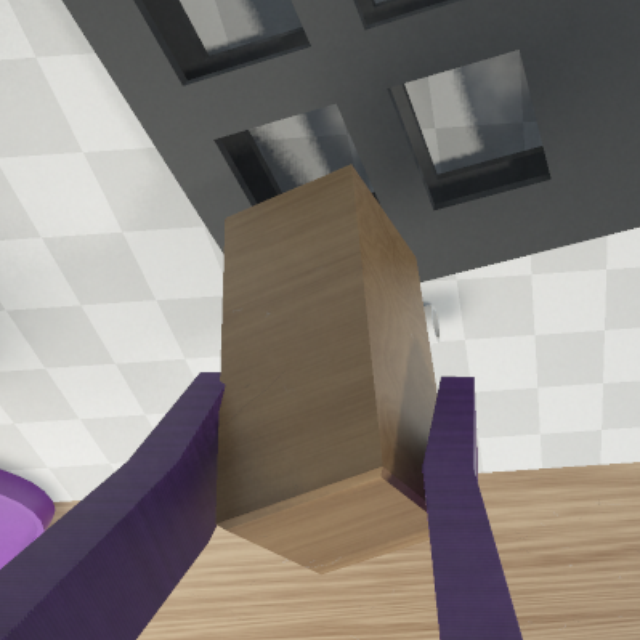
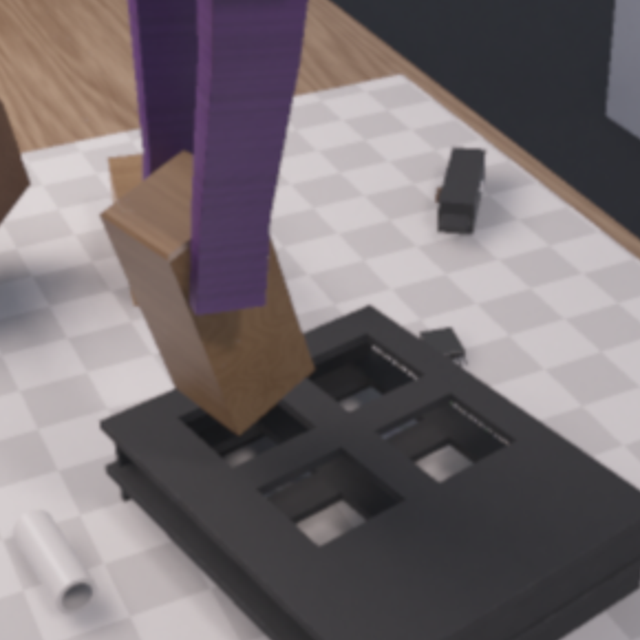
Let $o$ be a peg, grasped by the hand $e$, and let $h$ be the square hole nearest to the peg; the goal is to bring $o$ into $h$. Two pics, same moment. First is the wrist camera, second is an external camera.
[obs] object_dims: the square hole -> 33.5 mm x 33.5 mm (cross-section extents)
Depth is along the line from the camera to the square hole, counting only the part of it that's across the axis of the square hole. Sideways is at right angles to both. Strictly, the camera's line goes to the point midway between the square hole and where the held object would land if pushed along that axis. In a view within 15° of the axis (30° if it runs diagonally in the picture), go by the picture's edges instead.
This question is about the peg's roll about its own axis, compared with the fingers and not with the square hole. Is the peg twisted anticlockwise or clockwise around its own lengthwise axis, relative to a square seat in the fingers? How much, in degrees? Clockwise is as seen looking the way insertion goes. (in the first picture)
anticlockwise, 18°

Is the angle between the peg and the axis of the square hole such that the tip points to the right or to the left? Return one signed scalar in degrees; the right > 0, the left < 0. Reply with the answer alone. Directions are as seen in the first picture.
-15

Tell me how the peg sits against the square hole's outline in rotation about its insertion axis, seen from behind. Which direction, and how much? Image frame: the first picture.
Counterclockwise, 6 degrees

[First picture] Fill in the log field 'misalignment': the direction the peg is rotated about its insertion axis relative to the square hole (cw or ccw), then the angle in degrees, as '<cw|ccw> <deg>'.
ccw 6

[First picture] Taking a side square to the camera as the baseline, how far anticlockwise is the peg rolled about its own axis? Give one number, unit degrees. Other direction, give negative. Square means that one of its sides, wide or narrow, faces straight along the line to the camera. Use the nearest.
29

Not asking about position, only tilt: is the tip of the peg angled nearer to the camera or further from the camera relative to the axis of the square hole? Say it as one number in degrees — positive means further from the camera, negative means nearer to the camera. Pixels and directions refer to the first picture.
-9

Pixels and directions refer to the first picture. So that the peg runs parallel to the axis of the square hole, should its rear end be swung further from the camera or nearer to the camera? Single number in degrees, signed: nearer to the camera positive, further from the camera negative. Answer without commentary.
9

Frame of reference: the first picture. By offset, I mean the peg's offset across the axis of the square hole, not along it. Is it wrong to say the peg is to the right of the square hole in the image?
No

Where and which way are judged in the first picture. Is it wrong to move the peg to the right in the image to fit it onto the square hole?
Yes

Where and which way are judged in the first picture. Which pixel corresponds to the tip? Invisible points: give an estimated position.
[326, 235]

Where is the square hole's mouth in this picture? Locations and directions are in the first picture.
[305, 183]

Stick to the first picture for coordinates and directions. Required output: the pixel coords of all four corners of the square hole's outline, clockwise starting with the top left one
[213, 139], [336, 103], [388, 222], [278, 252]

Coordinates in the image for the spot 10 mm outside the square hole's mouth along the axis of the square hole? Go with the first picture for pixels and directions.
[298, 200]

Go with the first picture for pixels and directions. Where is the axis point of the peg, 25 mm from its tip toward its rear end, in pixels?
[331, 313]

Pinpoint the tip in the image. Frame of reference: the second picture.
[244, 380]

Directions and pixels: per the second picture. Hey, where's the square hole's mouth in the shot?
[246, 422]

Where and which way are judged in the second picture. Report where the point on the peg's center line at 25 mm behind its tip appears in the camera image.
[224, 328]

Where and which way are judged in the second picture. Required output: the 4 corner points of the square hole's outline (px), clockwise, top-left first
[176, 417], [259, 380], [316, 426], [232, 467]

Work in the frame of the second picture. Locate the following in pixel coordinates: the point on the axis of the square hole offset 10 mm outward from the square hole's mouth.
[245, 398]

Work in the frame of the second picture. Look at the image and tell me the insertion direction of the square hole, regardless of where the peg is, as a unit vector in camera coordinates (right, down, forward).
[0.00, 0.85, 0.52]

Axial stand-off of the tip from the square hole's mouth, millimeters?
23.8 mm

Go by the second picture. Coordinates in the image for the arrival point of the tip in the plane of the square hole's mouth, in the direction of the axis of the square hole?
[248, 439]

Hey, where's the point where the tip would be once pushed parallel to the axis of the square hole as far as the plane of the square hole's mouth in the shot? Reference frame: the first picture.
[340, 191]
